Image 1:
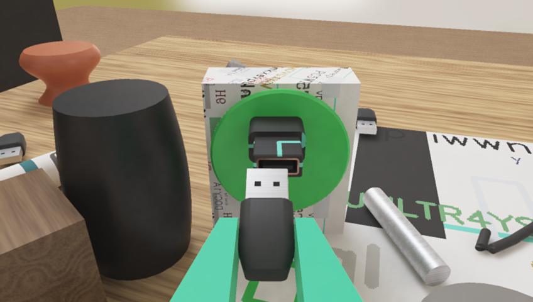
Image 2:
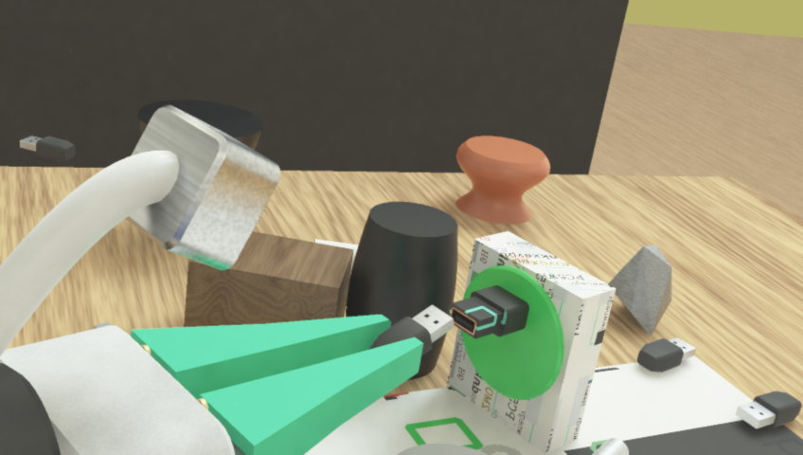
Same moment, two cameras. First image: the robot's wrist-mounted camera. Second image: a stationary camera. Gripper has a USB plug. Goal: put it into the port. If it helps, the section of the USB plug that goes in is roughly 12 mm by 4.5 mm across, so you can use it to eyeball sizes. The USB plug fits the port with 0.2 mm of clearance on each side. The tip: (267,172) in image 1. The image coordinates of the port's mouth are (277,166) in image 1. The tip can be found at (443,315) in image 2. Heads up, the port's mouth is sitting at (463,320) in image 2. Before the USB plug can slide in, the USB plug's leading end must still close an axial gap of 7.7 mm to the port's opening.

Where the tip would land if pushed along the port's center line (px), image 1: (267,159)
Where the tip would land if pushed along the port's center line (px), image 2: (458,311)
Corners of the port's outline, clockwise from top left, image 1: (258,159), (297,159), (297,173), (258,173)
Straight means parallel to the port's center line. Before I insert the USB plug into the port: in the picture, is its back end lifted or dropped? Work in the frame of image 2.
Dropped
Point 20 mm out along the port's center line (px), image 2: (424,332)
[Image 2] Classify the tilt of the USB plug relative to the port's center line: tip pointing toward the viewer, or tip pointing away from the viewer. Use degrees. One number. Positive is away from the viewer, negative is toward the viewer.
-13.8
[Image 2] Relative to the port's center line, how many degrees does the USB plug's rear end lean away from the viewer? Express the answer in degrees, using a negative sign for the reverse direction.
13.8
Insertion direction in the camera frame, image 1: [0.00, -0.47, 0.88]
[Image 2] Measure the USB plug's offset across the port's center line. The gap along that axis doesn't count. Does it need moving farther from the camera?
No.
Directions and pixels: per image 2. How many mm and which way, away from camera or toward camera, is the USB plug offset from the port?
1 mm away from the camera.
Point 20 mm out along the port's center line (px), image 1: (279,203)
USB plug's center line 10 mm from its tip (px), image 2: (423,329)
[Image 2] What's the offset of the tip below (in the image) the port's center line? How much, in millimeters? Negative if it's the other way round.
-4
